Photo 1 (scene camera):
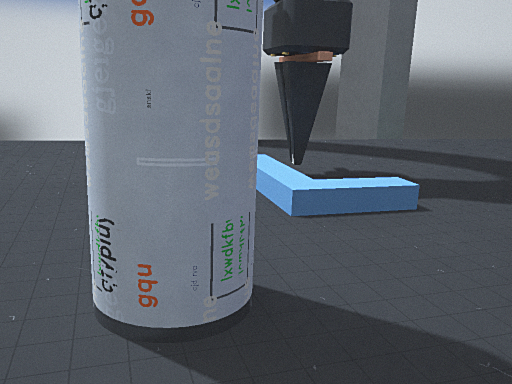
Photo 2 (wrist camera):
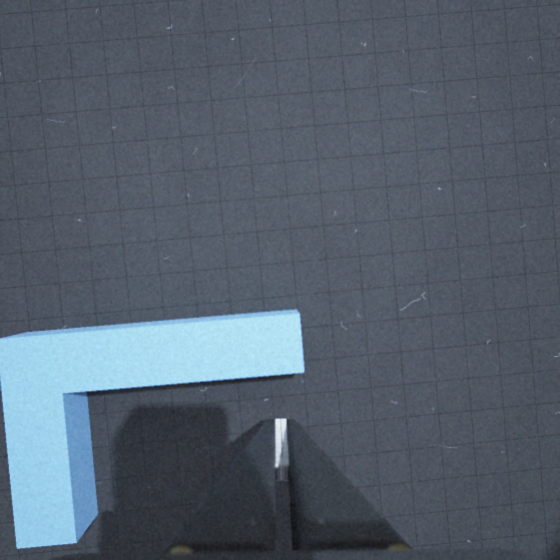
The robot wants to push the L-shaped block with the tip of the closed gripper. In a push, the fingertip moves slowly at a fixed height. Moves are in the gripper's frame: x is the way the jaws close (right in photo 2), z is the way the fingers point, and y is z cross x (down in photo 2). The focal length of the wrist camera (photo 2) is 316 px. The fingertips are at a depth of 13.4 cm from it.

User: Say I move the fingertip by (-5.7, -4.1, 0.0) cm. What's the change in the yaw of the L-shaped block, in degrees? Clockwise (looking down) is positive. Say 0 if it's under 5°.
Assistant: -26

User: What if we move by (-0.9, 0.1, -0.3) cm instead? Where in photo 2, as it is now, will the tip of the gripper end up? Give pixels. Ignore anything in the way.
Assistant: (259, 431)
